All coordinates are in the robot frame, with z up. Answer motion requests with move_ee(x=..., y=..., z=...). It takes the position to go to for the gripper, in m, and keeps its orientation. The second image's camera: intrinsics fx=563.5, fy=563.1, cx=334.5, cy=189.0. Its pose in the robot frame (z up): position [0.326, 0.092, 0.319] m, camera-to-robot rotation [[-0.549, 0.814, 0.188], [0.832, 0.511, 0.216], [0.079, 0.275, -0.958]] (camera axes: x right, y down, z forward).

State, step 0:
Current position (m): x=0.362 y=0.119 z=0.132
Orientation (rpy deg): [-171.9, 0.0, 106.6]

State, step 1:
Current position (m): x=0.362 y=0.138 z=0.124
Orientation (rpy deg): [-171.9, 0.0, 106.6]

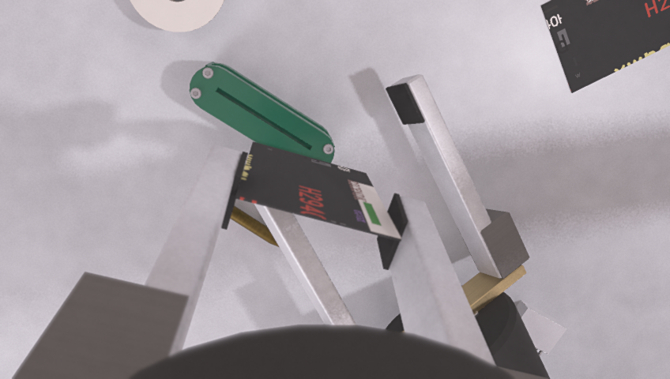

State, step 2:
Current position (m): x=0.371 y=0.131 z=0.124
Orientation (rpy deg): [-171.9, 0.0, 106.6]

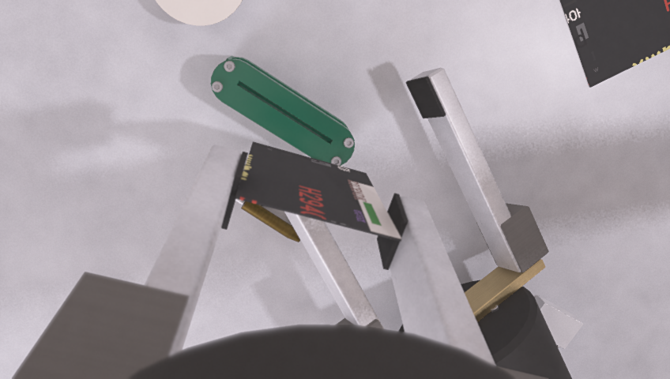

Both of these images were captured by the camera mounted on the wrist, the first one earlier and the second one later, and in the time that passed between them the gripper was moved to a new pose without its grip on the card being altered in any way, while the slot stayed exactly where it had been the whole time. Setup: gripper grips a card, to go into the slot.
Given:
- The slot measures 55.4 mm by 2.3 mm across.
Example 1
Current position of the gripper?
x=0.371 y=0.131 z=0.124
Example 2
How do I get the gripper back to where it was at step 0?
move_ee(x=0.362, y=0.119, z=0.132)
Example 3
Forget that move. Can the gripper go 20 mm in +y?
move_ee(x=0.371, y=0.151, z=0.124)
